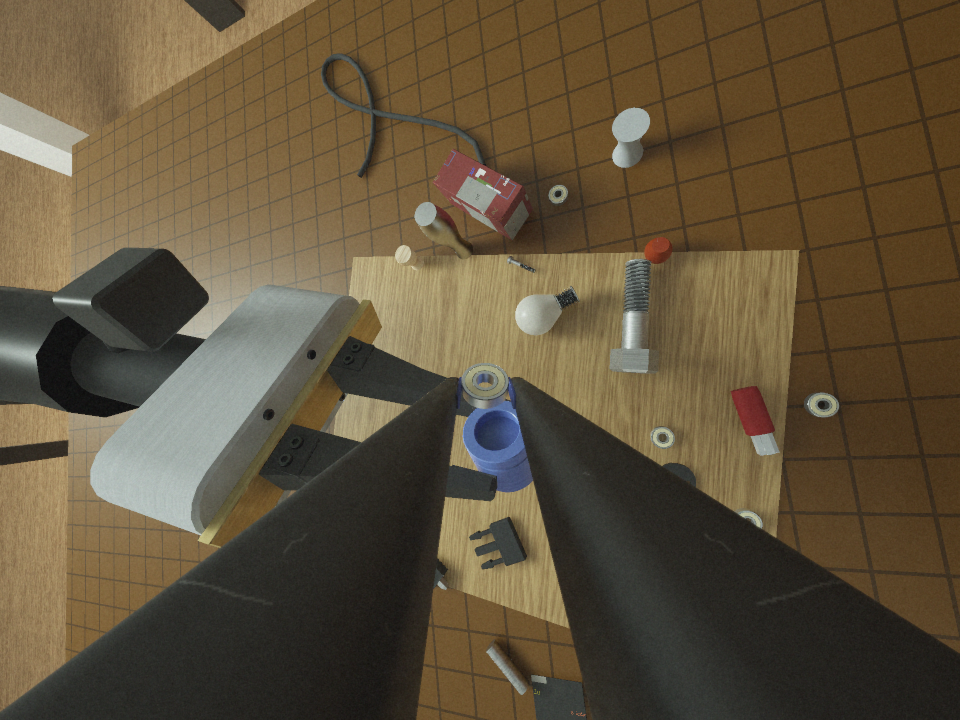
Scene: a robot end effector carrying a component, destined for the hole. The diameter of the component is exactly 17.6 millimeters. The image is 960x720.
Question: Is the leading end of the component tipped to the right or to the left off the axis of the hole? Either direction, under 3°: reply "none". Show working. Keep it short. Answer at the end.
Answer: Leading end at [484, 389]
10 mm back along its center line: [485, 372]
If it were straight, that would be at [479, 372]
The difference has a component of 6.1 px to the right
At about 2.8 px/mm, that's 6.1 / 2.8 = 2.2 mm
Its back end leans asin(2.2 / 10) = 13° that way, so its leading end points to the left
Answer: Left

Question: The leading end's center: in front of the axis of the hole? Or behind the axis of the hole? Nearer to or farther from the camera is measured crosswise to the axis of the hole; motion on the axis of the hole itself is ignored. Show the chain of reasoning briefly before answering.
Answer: Leading end at [484, 389], hole at [496, 429]
Gap along the axis ≈ 18.6 mm
Pushed straight in, it lands at [494, 415]
Its miss has a component of 13.5 px away from the viewer
Scale that way ≈ 2.08 px/mm
Offset = 13.5 / 2.08 = 6.5 mm
Answer: Behind

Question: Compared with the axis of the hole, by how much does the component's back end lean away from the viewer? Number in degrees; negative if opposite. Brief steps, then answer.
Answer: Leading end at [484, 389]
10 mm back along its center line: [485, 372]
If it were straight, that would be at [479, 372]
The difference has a component of 1.4 px toward the viewer
At about 2.1 px/mm, that's 1.4 / 2.1 = 0.7 mm
Its back end leans asin(0.7 / 10) = 4° that way, so its leading end points away from the viewer
Answer: -4

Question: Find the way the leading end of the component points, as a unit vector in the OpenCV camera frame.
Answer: [0.00, 0.67, 0.74]

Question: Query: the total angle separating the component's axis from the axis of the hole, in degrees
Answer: 13
